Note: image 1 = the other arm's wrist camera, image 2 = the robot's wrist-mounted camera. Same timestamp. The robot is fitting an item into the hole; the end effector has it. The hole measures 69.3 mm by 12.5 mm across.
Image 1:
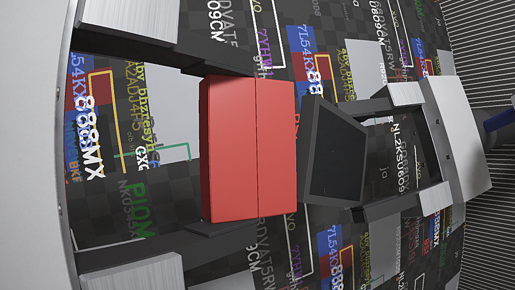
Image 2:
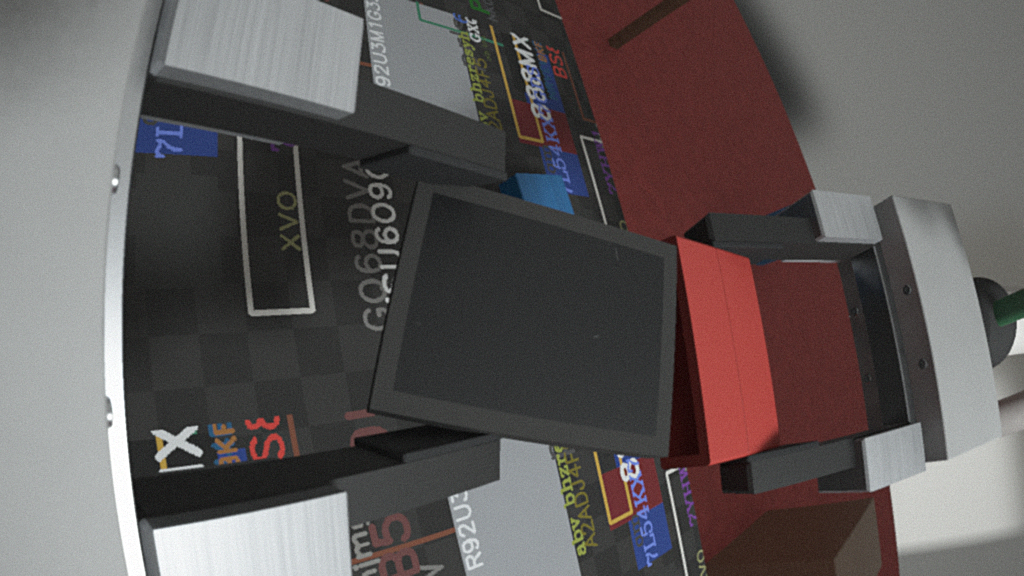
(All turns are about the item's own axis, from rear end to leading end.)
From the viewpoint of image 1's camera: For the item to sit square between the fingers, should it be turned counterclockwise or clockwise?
counterclockwise
